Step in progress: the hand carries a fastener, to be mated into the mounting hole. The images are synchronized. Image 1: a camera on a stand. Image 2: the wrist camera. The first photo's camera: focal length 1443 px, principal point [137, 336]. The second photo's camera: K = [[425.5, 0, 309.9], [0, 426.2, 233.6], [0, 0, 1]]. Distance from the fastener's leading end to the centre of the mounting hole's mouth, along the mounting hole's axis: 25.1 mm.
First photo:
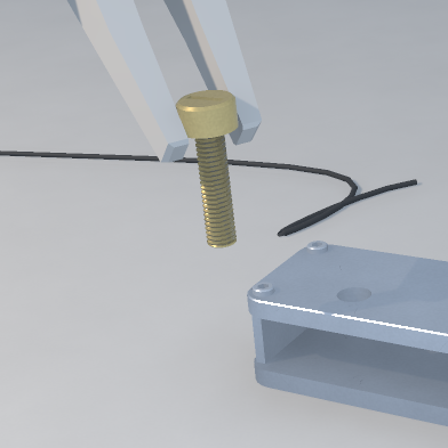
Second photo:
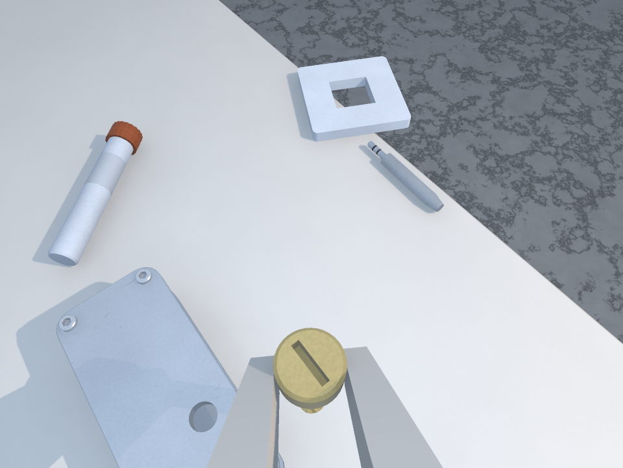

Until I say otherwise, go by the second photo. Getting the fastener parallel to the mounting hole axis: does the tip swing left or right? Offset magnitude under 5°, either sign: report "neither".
neither
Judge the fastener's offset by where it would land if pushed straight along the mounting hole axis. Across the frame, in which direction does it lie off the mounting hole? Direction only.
right
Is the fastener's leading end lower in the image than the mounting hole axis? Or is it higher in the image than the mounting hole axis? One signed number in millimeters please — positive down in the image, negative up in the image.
-1
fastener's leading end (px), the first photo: [222, 242]
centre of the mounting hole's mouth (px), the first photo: [354, 294]
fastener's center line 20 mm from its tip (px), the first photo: [213, 171]
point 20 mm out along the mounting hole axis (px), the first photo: [349, 228]
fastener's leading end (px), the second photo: [311, 398]
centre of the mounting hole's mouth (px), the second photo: [203, 416]
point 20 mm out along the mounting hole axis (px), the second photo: [187, 406]
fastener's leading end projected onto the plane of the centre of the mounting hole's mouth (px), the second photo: [312, 412]
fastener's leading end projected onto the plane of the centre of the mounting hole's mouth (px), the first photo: [231, 326]
